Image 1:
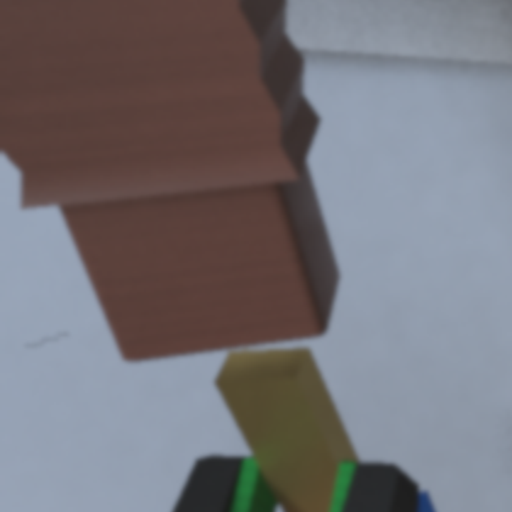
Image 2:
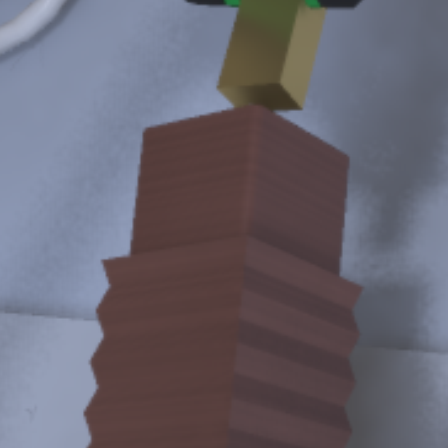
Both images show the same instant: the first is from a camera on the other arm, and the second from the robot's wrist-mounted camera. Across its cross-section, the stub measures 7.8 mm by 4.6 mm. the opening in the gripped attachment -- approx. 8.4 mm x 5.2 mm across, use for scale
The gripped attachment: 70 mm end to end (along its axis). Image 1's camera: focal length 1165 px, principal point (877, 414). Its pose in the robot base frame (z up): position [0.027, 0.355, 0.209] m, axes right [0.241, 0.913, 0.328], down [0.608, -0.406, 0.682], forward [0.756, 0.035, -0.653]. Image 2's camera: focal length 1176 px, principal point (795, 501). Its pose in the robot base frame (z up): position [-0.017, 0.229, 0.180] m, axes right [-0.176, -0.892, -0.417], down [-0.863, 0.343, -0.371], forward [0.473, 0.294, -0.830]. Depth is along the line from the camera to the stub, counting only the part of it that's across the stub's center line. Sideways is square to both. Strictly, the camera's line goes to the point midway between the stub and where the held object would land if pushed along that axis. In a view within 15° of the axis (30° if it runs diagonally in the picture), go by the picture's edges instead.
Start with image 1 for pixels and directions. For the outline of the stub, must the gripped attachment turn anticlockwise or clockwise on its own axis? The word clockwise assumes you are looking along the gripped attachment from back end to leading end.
Clockwise
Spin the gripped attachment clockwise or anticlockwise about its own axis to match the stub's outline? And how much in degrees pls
12° clockwise
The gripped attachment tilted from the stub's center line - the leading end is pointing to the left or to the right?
Left
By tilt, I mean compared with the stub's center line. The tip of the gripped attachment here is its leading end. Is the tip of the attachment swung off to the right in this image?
No.
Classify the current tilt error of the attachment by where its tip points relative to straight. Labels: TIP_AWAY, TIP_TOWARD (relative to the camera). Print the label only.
TIP_TOWARD
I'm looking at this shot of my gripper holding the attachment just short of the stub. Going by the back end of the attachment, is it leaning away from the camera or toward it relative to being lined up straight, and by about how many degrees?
Away from the camera, 10°
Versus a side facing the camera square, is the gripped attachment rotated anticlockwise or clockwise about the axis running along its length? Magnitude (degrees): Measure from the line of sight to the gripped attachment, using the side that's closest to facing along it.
16° clockwise
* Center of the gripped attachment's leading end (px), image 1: (239, 316)
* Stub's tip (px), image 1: (262, 364)
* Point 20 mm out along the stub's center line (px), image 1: (177, 189)
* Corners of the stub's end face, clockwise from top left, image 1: (229, 351), (309, 347), (296, 377), (213, 381)
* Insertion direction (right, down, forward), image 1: [0.00, 0.72, 0.69]
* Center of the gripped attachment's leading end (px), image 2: (249, 142)
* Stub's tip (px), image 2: (260, 98)
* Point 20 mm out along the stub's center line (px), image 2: (220, 251)
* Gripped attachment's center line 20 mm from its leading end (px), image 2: (232, 314)
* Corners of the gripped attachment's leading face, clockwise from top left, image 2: (139, 127), (257, 100), (354, 156), (241, 178)
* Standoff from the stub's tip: 6 mm
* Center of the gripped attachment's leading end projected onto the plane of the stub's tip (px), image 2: (260, 99)
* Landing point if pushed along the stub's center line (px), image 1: (262, 364)
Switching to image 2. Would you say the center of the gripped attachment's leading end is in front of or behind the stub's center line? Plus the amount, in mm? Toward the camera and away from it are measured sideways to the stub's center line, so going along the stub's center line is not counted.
0 mm
